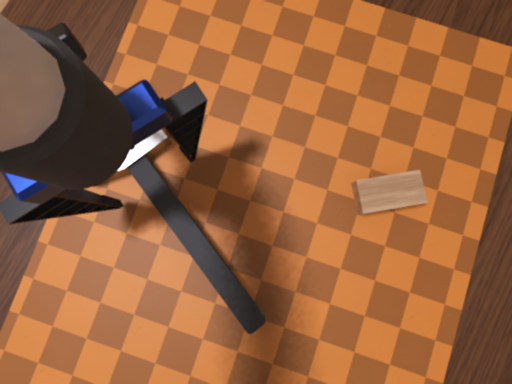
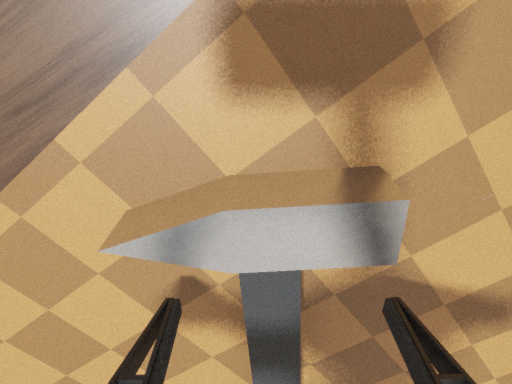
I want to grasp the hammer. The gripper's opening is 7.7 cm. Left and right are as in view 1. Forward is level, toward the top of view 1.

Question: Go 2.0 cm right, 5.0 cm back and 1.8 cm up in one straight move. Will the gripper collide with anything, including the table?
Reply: No
